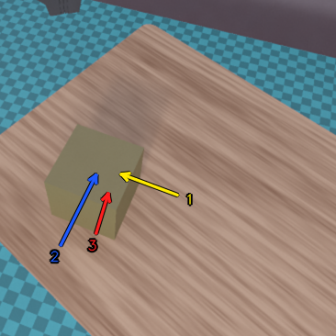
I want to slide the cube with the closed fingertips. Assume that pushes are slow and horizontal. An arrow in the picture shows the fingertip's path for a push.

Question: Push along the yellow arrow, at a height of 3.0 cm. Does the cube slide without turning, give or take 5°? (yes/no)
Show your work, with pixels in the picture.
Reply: The push goes from [177, 195] to [121, 174].
In the picture, it goes mostly left.
The center of mass is at [96, 182].
The push's line passes above the center of mass.
Pushing left, above the center of mass, turns it counterclockwise.
Answer: no
